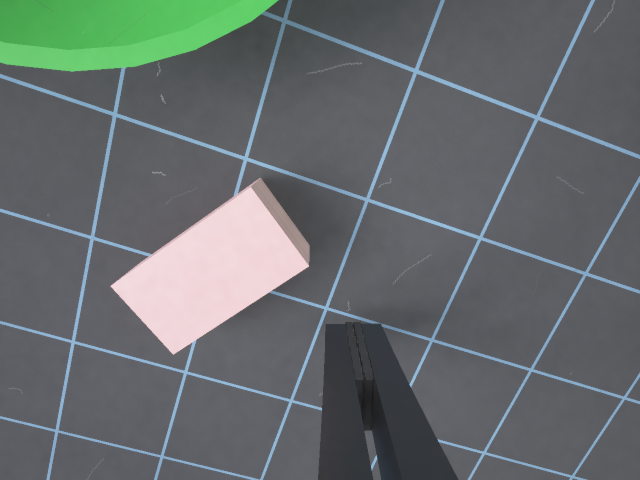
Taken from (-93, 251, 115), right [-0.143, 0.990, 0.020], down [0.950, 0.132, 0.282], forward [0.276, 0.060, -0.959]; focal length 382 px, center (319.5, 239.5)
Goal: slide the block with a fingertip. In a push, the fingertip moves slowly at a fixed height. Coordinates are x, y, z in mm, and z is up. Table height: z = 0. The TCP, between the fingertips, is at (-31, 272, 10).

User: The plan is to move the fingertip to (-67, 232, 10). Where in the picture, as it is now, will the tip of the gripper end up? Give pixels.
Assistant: (231, 214)

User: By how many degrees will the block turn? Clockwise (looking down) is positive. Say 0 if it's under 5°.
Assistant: -57

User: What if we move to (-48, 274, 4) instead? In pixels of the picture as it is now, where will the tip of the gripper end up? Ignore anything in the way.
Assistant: (364, 286)

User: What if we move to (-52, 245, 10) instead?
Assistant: (273, 268)

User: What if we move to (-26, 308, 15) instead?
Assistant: (466, 379)
